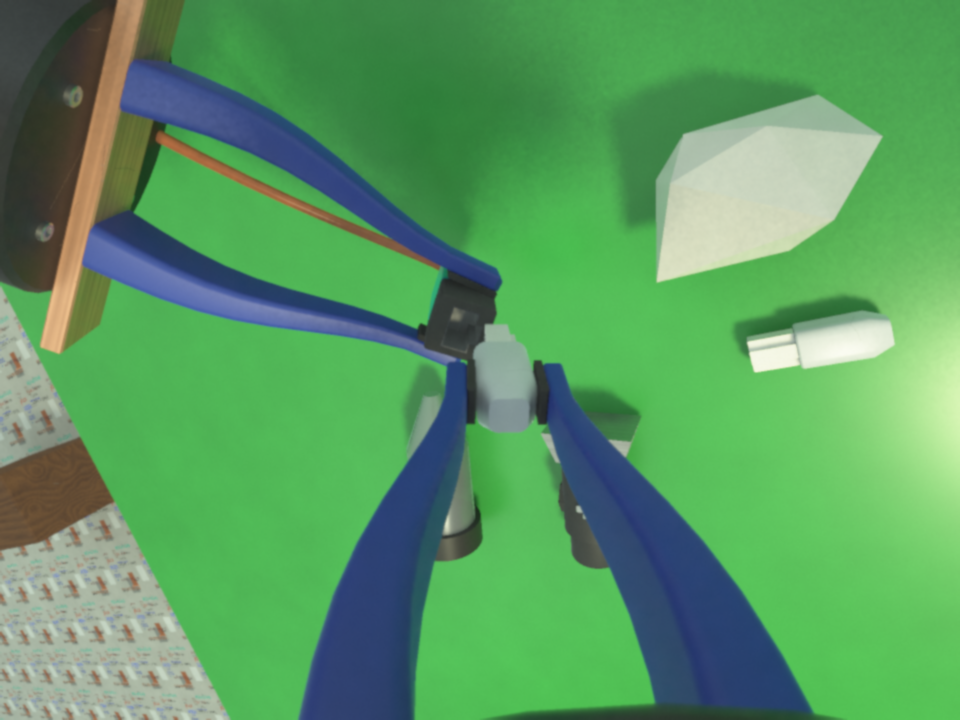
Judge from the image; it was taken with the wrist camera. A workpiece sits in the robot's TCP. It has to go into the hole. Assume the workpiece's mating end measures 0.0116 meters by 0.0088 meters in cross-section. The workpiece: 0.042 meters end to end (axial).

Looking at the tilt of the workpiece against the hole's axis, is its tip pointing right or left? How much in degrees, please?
1° left
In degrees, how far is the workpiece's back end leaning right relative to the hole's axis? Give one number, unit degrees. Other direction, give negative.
1
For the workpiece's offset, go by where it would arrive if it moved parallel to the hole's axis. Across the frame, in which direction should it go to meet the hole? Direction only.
left
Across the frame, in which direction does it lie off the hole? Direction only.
right
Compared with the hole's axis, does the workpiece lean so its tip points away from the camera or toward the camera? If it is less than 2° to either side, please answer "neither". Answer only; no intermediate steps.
neither
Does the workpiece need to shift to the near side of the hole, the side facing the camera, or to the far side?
near
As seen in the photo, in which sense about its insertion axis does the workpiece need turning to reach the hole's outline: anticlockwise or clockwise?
clockwise
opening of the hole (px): x=460, y=330
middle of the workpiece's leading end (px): x=495, y=342
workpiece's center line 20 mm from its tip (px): x=501, y=372
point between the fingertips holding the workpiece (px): x=503, y=376
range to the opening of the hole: 17.2 cm
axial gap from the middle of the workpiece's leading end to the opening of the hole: 0 mm
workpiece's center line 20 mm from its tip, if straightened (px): x=499, y=371
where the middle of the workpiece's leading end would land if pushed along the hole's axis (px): x=495, y=341
